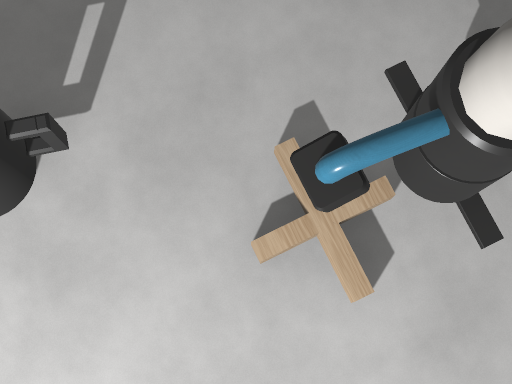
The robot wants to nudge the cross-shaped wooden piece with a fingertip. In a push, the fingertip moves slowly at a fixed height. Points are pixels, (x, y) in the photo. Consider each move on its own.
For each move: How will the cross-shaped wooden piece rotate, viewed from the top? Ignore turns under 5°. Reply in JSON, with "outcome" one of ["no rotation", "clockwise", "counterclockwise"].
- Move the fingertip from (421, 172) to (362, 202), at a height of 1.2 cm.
{"outcome": "no rotation"}
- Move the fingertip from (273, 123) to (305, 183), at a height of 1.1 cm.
{"outcome": "no rotation"}
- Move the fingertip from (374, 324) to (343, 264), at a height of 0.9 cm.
{"outcome": "no rotation"}
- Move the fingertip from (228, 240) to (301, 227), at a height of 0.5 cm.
{"outcome": "counterclockwise"}
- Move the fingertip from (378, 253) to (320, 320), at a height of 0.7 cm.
{"outcome": "clockwise"}
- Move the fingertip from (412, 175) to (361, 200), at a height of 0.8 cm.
{"outcome": "no rotation"}
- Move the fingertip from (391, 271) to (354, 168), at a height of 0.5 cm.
{"outcome": "counterclockwise"}
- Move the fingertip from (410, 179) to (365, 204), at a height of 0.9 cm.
{"outcome": "no rotation"}
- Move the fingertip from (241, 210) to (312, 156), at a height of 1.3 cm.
{"outcome": "clockwise"}
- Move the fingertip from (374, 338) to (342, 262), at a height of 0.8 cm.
{"outcome": "no rotation"}
